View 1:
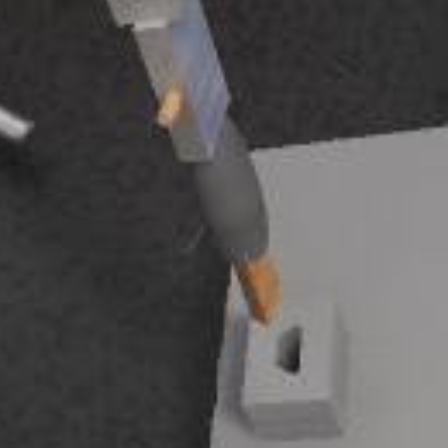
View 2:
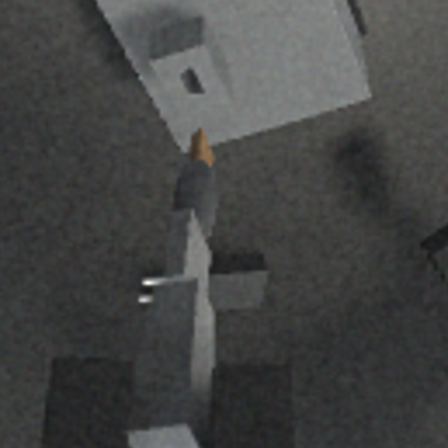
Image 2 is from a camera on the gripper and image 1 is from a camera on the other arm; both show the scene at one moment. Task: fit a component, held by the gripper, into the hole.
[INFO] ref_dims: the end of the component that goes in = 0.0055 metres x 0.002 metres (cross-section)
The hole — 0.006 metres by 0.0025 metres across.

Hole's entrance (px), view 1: [288, 349]
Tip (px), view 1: [265, 305]
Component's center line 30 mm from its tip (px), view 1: [176, 42]
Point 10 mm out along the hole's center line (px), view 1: [263, 294]
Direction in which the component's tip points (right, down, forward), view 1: [0.28, 0.67, 0.68]
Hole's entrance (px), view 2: [191, 82]
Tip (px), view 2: [201, 142]
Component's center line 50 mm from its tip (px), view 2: [173, 396]
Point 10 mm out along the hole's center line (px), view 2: [190, 126]
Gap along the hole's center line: 1.14 cm
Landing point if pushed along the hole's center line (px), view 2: [201, 91]
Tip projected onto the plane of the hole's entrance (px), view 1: [294, 369]
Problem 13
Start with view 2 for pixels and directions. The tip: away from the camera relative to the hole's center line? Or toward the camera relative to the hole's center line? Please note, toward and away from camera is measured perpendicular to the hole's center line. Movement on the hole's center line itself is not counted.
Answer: Away
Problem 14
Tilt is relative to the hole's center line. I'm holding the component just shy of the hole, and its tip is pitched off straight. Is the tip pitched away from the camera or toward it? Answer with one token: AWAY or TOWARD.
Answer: AWAY
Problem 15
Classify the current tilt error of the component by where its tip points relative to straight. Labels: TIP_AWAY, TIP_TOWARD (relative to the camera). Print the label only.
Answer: TIP_AWAY
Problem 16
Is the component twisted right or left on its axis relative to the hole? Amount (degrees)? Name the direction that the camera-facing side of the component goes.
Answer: Right, 4 deg
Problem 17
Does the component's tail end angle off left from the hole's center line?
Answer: Yes
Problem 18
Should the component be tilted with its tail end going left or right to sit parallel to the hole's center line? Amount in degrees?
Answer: Right, 3 deg
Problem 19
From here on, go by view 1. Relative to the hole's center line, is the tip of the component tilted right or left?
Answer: Left
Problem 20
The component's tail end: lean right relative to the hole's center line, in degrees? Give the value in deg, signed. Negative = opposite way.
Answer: 4
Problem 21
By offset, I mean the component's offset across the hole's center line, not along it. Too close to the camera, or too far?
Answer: Too close.
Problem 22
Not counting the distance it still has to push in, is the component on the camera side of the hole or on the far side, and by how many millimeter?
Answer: On the camera side, 2.5 mm.
